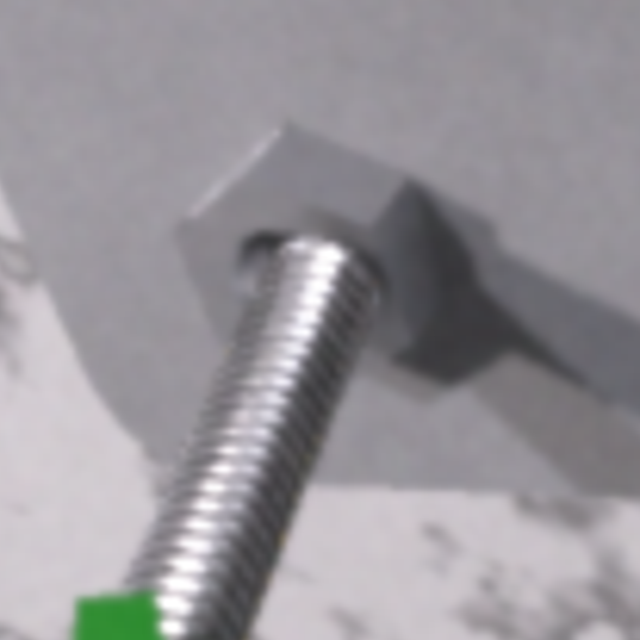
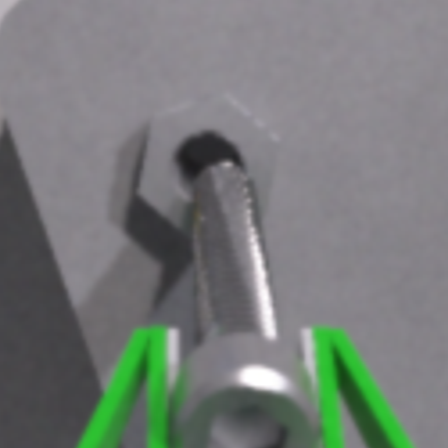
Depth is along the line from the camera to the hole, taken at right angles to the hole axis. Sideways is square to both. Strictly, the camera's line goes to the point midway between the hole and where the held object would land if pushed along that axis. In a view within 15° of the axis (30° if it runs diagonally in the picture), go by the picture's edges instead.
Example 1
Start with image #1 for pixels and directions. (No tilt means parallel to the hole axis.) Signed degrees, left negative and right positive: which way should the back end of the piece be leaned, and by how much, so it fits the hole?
-10°
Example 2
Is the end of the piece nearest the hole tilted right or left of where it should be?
left
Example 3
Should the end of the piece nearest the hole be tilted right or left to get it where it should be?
right
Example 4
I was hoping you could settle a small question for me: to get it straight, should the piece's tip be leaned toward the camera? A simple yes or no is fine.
Yes
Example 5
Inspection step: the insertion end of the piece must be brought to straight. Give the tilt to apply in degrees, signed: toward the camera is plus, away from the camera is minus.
8°
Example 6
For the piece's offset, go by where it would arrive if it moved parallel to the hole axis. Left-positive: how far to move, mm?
1.5 mm
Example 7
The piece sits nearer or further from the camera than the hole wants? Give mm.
Nearer, 3.0 mm.
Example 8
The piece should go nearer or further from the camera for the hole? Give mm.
Further, 3.0 mm.
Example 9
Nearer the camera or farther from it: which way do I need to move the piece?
Farther from it.
